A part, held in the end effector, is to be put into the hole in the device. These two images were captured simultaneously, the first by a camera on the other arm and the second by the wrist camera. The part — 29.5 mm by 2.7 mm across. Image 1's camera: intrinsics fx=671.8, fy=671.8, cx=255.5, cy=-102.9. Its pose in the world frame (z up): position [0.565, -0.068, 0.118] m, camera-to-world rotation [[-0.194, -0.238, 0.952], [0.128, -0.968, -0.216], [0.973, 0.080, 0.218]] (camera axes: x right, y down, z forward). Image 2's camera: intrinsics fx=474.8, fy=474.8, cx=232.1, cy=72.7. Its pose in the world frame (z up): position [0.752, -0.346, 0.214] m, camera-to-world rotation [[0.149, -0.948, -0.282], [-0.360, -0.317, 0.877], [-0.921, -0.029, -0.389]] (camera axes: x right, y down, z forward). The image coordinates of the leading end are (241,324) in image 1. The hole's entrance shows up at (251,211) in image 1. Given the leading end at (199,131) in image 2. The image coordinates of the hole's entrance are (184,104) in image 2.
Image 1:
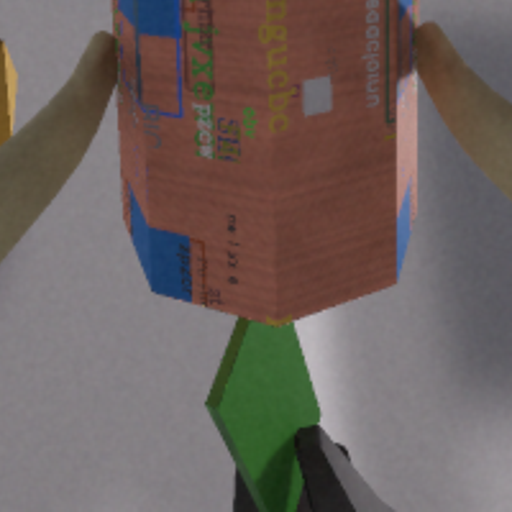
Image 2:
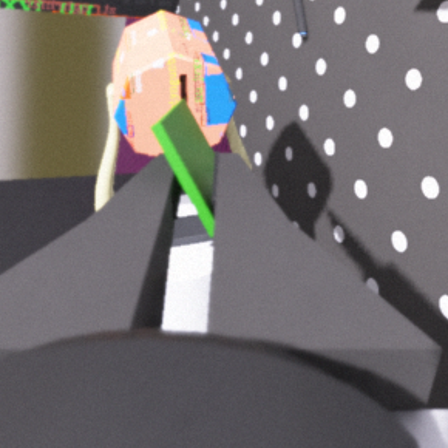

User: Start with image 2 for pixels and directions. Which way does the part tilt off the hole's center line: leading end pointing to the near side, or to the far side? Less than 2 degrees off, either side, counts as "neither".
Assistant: far side
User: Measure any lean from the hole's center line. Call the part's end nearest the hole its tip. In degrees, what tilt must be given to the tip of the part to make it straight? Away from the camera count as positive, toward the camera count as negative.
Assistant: -26°
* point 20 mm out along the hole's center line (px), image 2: (190,128)
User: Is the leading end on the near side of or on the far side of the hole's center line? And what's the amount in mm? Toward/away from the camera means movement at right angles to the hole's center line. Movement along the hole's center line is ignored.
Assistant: near side, 0.3 mm
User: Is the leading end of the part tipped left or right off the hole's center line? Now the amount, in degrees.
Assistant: right, 5 degrees
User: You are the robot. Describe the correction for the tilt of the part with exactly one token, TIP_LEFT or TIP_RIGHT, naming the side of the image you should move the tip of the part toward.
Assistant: TIP_LEFT
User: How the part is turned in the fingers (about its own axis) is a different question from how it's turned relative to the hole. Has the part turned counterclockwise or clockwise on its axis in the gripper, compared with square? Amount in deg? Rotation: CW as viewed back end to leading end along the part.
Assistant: counterclockwise, 29 degrees
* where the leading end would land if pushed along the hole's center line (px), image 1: (238,209)
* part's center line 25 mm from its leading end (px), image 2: (196,141)
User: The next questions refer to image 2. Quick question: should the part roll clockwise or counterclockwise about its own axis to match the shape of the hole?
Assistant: clockwise
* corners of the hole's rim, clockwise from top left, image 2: (179,74), (187,73), (189,132), (182,133)
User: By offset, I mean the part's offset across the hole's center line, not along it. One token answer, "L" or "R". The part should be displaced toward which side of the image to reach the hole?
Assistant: L
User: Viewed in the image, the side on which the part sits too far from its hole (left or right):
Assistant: Right
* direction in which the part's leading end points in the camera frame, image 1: [-0.18, -0.83, -0.53]
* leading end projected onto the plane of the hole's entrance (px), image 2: (190,102)
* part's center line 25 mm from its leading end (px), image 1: (263,380)
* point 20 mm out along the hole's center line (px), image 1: (254,305)
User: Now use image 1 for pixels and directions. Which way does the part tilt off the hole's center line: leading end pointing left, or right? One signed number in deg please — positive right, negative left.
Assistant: -10
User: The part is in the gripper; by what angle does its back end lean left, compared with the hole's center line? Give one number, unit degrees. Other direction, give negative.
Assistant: -10
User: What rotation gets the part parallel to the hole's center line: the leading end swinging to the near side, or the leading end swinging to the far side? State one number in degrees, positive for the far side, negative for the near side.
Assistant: 25
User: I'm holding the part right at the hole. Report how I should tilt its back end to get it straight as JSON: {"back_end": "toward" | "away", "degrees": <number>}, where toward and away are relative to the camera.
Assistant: {"back_end": "toward", "degrees": 25}
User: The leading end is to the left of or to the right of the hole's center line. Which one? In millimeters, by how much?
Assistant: left, 2.7 mm
